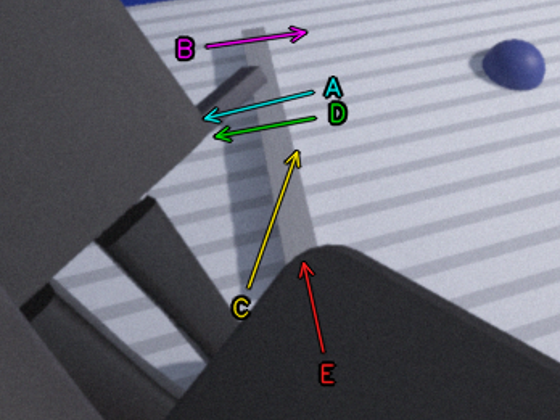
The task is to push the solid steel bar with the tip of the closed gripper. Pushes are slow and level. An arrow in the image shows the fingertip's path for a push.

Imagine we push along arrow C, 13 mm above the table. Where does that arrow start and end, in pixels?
From [248, 287] to [296, 152]

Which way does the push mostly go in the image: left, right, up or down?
up

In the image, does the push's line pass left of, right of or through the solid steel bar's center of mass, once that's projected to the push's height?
Right of it

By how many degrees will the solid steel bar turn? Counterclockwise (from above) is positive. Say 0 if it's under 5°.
21
